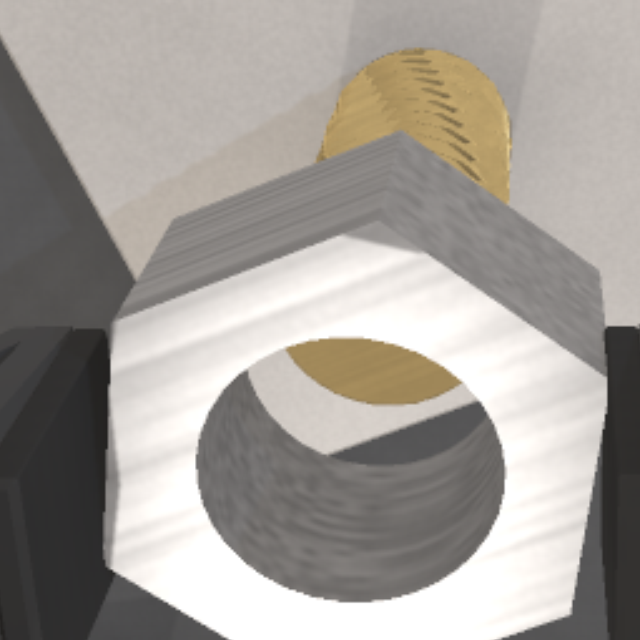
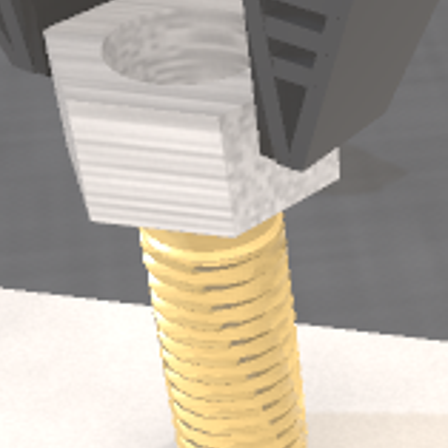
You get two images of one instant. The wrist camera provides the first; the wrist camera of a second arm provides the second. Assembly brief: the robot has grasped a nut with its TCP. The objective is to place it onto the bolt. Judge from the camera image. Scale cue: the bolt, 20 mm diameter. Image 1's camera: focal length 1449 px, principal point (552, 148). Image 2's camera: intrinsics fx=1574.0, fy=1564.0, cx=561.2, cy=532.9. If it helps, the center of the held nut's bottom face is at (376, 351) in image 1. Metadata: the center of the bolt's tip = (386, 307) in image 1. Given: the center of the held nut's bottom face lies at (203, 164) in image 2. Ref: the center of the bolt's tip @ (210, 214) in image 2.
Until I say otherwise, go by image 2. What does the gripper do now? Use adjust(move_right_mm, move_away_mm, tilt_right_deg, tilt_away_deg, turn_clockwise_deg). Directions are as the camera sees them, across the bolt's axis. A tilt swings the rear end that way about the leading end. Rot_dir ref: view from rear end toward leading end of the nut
adjust(0.0, 0.0, 0, 0, 0)

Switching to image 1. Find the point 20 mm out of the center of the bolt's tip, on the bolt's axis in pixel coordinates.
(359, 437)

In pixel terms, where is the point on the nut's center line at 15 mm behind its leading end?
(354, 458)

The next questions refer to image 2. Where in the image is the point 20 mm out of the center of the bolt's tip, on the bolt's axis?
(190, 79)

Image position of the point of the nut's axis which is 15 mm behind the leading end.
(187, 59)

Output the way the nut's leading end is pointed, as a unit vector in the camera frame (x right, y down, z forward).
[-0.03, 0.71, 0.70]

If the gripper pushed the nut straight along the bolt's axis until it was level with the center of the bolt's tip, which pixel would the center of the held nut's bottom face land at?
(210, 214)

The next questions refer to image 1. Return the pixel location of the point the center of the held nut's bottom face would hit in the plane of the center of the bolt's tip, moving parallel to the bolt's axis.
(386, 307)
